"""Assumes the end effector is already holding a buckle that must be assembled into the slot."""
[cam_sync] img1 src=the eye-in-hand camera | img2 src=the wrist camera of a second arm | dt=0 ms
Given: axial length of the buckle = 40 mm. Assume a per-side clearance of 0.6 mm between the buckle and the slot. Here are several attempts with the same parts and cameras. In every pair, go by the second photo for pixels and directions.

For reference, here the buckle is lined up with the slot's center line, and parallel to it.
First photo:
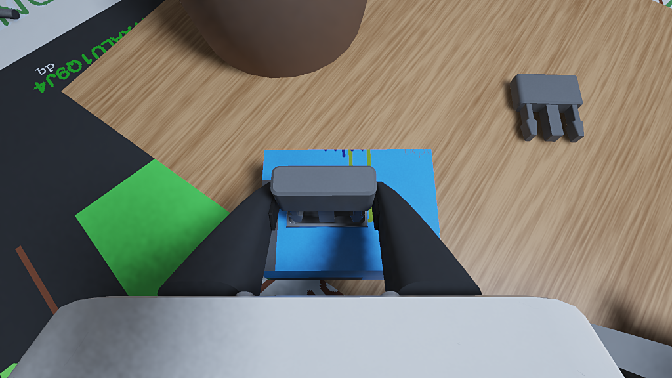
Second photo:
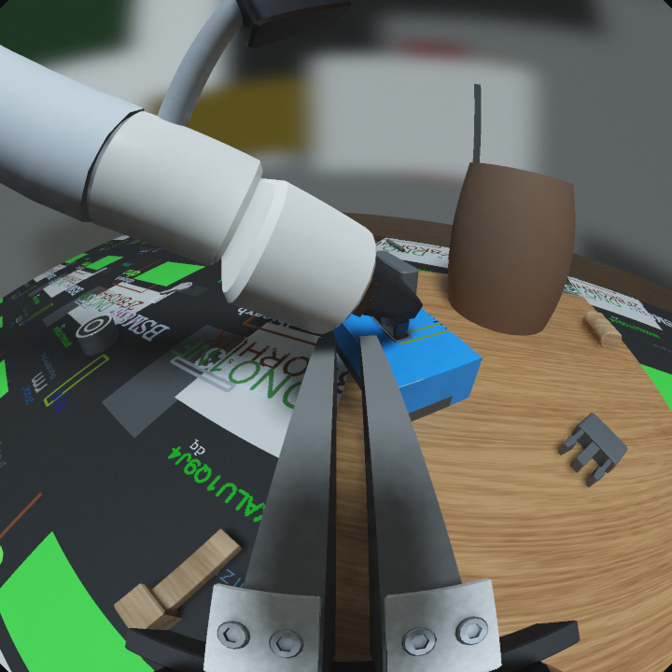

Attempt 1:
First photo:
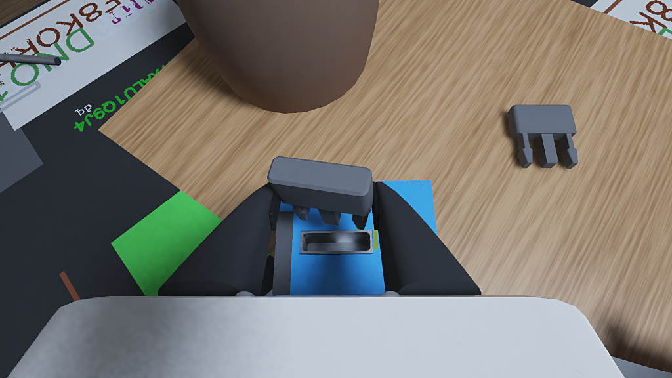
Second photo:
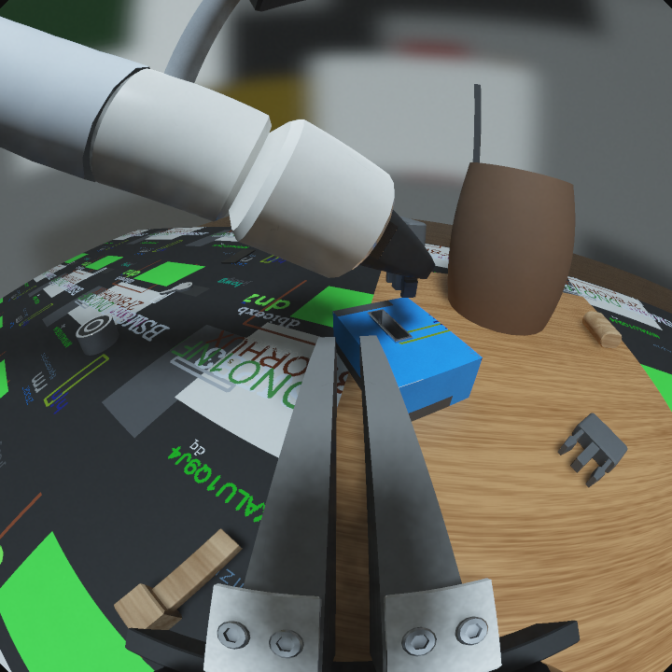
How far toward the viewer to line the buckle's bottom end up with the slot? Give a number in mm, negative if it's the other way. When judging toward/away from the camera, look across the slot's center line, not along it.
3.3
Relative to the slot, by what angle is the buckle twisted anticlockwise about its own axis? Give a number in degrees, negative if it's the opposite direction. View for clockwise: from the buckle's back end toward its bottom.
-12
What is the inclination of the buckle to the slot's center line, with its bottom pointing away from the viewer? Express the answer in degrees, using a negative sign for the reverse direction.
-5
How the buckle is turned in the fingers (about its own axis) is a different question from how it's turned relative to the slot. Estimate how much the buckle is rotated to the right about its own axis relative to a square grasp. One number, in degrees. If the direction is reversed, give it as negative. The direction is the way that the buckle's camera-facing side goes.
-12

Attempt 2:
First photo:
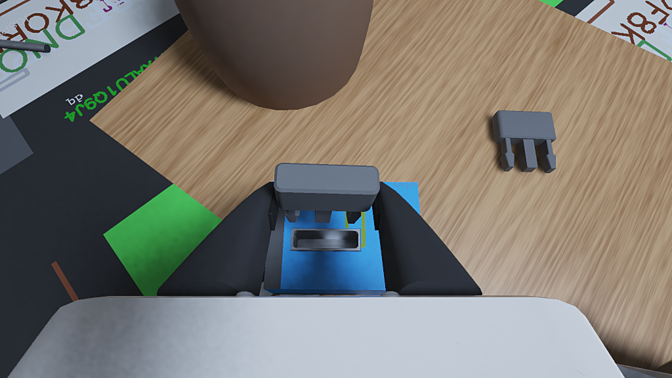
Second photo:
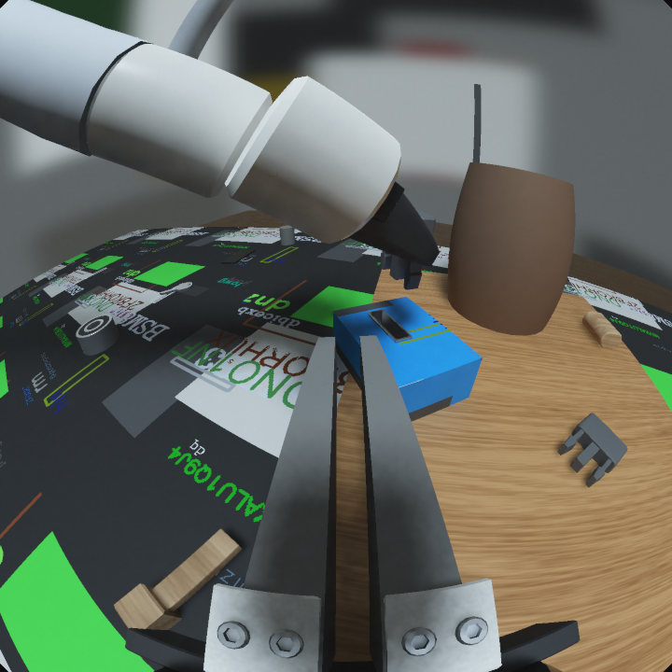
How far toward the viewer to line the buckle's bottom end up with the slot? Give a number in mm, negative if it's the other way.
3.0
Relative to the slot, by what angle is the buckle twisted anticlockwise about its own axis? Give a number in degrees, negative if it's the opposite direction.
1
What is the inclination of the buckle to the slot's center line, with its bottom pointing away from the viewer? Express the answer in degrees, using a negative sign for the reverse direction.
3
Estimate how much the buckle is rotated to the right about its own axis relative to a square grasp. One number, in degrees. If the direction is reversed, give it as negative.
0
